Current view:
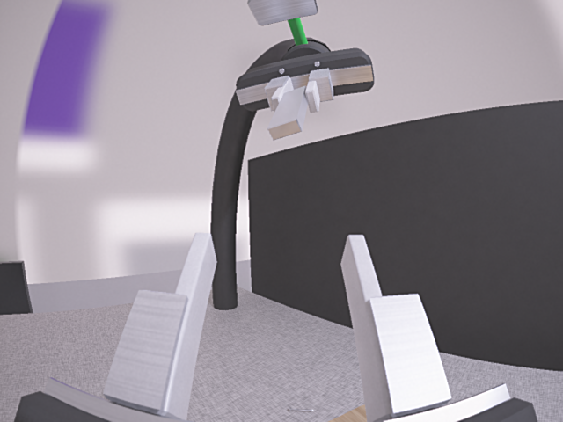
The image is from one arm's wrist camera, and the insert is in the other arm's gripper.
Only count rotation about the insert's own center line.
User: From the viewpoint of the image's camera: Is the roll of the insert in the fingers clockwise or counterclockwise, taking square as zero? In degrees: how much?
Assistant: counterclockwise, 8.4°
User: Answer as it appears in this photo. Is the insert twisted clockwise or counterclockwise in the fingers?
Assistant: counterclockwise
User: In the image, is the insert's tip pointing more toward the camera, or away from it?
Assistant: toward
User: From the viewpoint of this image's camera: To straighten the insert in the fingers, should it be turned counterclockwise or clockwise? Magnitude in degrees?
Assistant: clockwise, 8.4°
